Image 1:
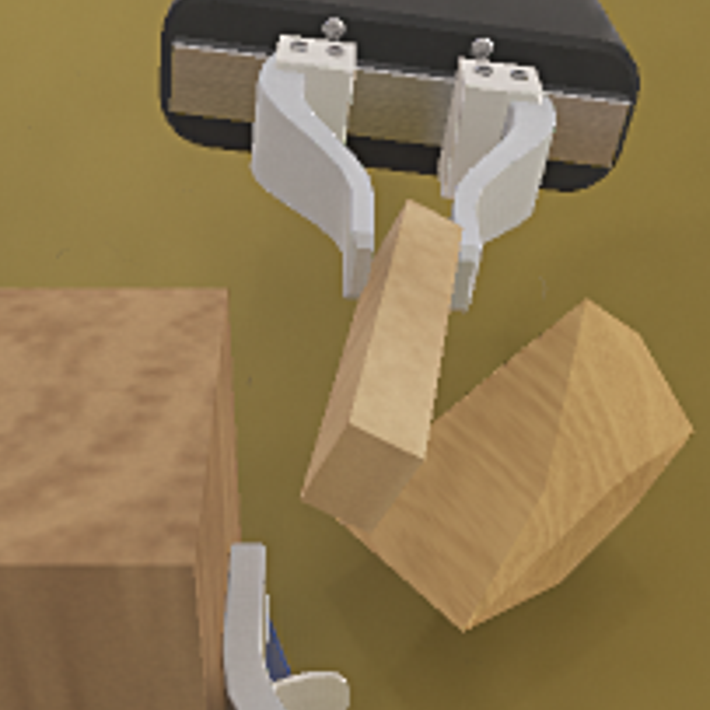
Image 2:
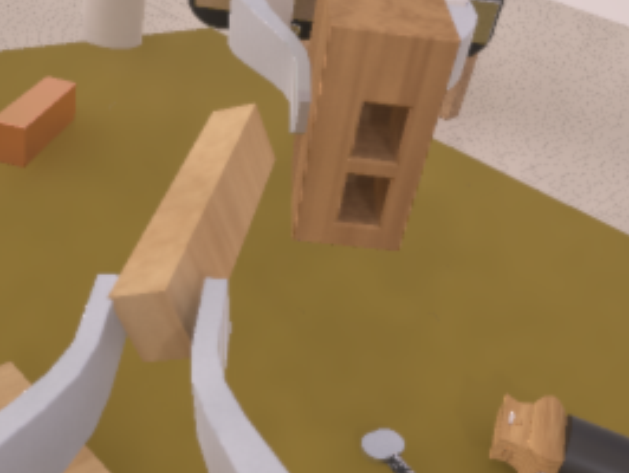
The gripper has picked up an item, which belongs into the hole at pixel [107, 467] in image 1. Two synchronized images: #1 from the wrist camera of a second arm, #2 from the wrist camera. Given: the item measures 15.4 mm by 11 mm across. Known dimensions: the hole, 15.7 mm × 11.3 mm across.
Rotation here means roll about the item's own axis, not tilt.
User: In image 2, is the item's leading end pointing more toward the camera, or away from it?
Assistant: away
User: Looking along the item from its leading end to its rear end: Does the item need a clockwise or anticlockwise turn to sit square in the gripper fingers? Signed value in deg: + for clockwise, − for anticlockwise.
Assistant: -18
